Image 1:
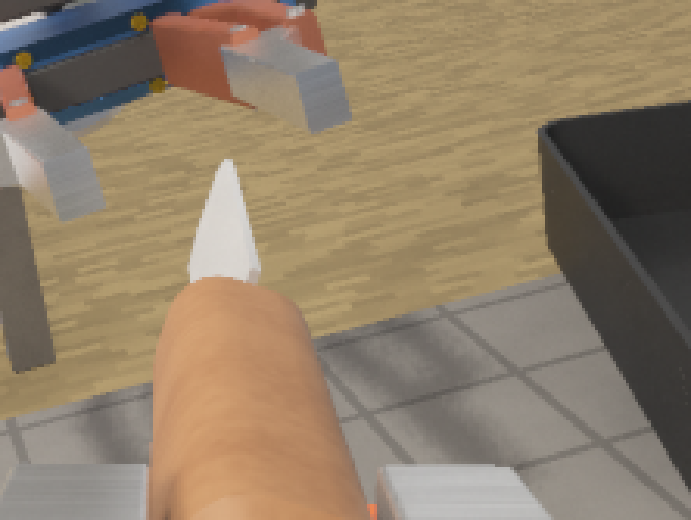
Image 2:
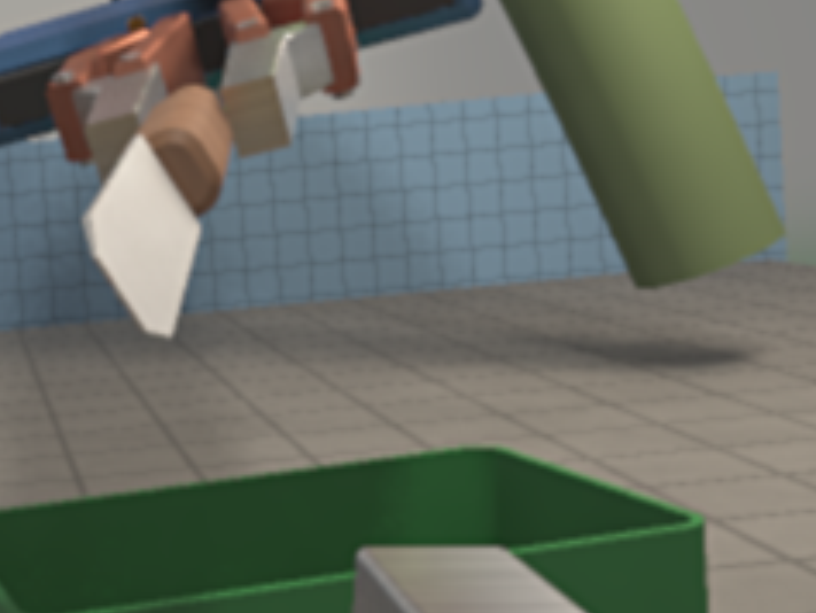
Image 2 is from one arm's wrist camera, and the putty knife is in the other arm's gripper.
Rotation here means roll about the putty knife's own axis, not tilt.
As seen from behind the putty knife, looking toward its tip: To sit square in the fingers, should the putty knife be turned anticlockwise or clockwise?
Anticlockwise

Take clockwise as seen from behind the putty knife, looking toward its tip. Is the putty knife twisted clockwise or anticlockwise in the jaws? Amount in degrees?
Clockwise, 17°

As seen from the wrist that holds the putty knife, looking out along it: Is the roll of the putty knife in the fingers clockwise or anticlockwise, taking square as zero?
Clockwise
